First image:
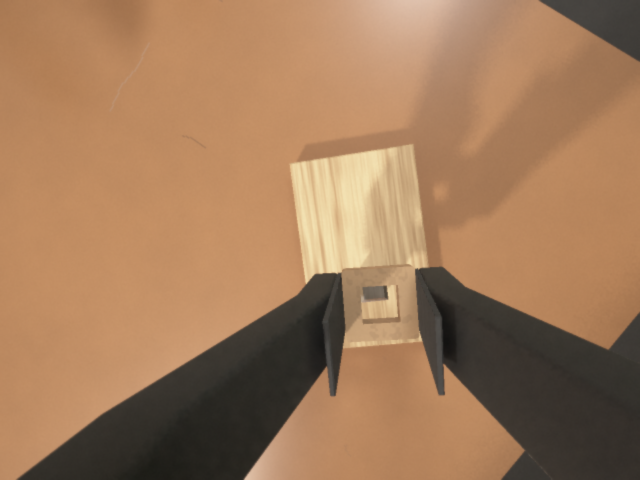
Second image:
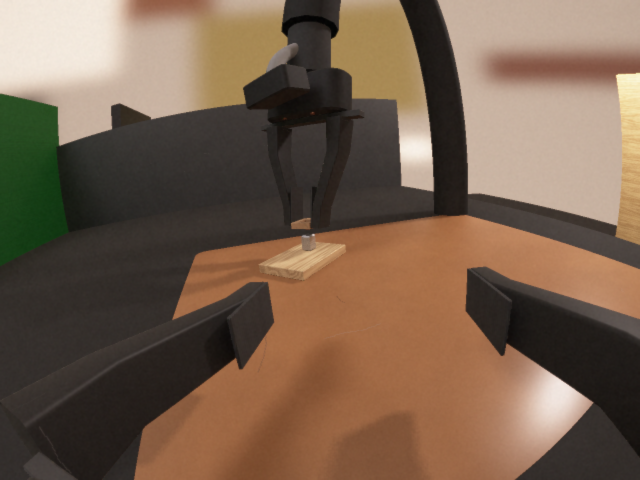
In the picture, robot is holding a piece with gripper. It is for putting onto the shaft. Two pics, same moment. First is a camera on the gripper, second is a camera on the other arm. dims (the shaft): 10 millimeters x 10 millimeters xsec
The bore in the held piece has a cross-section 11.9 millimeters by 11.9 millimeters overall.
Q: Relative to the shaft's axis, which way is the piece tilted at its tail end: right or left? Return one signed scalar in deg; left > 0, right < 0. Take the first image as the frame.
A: -3
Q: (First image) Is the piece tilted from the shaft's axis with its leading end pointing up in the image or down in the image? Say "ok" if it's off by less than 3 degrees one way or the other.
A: ok
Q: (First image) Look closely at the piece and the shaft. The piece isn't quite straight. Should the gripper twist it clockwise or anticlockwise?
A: anticlockwise
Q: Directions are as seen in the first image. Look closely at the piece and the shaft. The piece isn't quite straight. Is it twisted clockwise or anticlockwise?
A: clockwise
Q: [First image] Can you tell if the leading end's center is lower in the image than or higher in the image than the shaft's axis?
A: Lower
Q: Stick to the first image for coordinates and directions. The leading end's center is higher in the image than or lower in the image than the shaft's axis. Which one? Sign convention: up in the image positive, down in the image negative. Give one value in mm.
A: -2
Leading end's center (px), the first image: [378, 300]
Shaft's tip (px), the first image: [373, 288]
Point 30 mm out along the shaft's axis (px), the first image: [374, 311]
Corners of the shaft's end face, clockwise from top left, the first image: [361, 279], [382, 276], [384, 297], [364, 299]
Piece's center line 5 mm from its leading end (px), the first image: [380, 304]
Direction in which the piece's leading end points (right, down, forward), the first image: [0.06, -0.04, 1.00]
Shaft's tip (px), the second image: [307, 234]
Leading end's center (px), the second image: [307, 226]
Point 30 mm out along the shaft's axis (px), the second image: [305, 204]
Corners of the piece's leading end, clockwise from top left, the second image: [291, 229], [305, 223], [323, 223], [309, 229]
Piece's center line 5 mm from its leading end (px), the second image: [306, 221]
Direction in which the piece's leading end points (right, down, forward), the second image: [0.13, 0.96, 0.26]
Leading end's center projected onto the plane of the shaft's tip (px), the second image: [308, 234]
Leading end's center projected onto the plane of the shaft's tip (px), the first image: [377, 295]
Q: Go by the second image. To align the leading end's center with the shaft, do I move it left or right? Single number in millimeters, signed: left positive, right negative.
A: 0
